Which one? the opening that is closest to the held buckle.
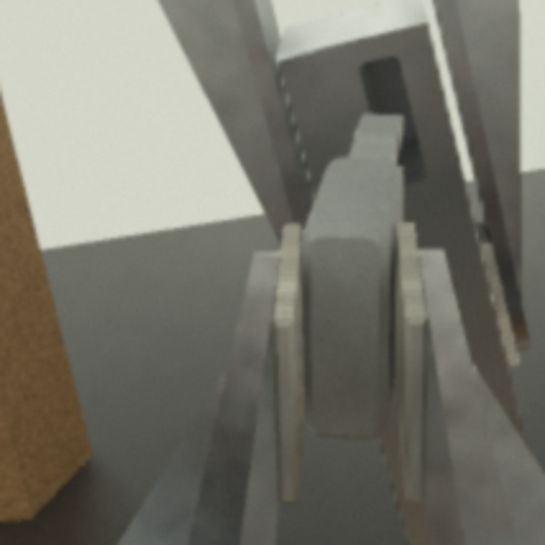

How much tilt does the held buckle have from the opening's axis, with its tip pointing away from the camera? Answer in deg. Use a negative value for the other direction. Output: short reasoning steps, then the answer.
If it were straight, the held buckle would be seen about 19° from end-on
It's seen about 22° from end-on
Its back end leans 22 - 19 = 3° further from the camera, so its tip points nearer to the camera
So: -3
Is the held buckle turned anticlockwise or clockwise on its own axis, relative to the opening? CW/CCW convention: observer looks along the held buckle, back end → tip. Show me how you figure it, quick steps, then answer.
Across its tip, its midline runs from (361, 177) to (403, 178)
Matched to the opening, that would run from (362, 181) to (402, 174)
So it's rolled about 14° clockwise
So: clockwise
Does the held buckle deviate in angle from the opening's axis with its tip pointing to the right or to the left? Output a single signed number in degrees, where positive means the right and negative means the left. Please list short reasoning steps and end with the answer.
Tip at (382, 178)
30 mm back along its center line: (357, 285)
If it were straight, that would be at (388, 271)
The difference has a component of 32.5 px to the left
At about 9.7 px/mm, that's 32.5 / 9.7 = 3.4 mm
Its back end leans asin(3.4 / 30) = 7° that way, so its tip points to the right
So: 7
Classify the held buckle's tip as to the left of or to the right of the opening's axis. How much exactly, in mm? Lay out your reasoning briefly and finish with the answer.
Tip at (382, 178), opening at (393, 122)
Gap along the axis ≈ 24.3 mm
Pushed straight in, it lands at (378, 125)
Its miss has a component of 14.8 px to the left
Scale that way ≈ 6.75 px/mm
Offset = 14.8 / 6.75 = 2.2 mm
So: 2.2 mm left
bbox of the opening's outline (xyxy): [357, 54, 428, 188]
